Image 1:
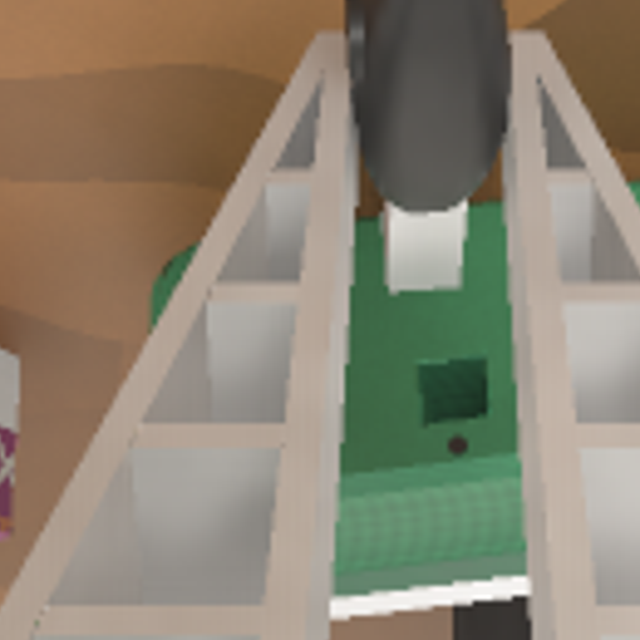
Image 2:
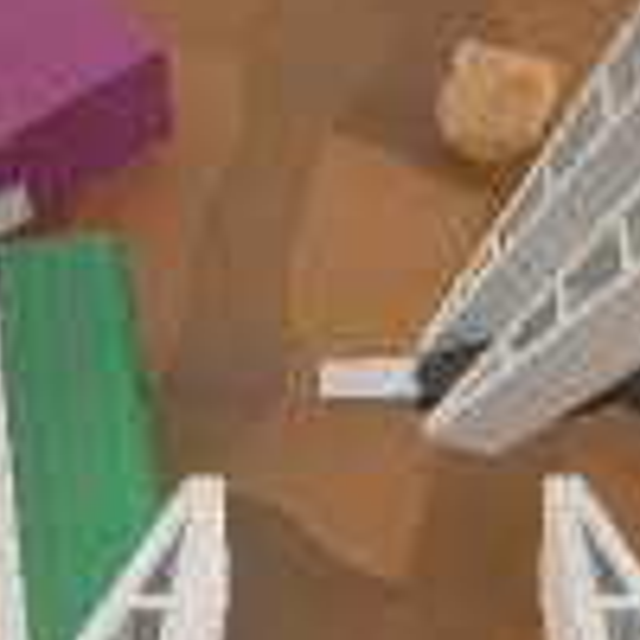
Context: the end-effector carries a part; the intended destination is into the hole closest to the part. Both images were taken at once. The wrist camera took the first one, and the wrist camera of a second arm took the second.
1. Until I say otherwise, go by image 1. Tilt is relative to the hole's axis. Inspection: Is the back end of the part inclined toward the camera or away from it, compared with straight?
The back end is inclined 7° toward the camera.
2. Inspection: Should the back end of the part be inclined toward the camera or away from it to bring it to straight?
The back end should be inclined 7° away from the camera.
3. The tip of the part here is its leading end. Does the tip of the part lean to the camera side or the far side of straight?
It leans to the far side, by 7°.
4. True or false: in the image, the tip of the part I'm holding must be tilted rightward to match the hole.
True
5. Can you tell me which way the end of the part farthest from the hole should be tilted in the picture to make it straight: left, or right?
Left
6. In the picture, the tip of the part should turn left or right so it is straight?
right
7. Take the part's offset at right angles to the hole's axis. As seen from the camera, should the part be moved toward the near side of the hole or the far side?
far
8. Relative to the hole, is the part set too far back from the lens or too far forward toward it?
Too far forward toward the lens, 1.6 mm.
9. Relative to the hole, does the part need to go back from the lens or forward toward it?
Back from the lens, 1.6 mm.
